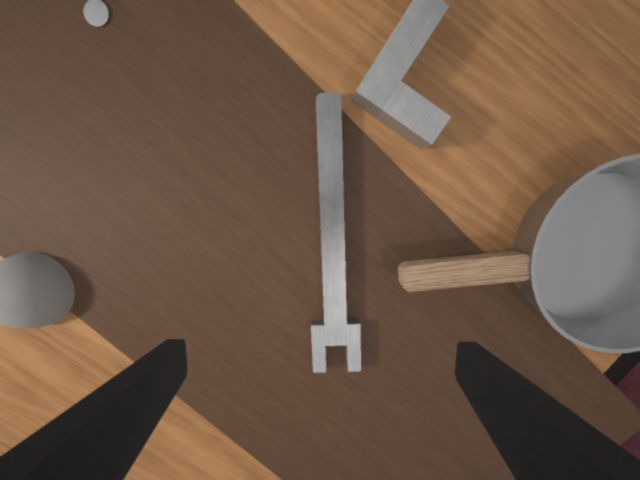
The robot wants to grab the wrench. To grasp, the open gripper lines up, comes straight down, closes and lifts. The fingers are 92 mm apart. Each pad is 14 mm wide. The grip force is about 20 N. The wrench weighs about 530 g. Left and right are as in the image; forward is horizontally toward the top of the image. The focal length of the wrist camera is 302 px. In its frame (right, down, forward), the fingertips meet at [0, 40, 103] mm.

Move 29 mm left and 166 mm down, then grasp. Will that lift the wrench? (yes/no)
no

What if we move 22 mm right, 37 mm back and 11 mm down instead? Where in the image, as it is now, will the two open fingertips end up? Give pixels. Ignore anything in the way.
[260, 426] and [493, 428]

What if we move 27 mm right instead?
[265, 356] and [535, 358]

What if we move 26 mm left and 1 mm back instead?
[110, 358] and [378, 360]

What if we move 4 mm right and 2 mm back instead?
[198, 361] and [467, 363]

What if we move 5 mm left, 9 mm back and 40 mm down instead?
[214, 327] and [406, 328]

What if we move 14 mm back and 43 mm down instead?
[227, 334] and [415, 336]
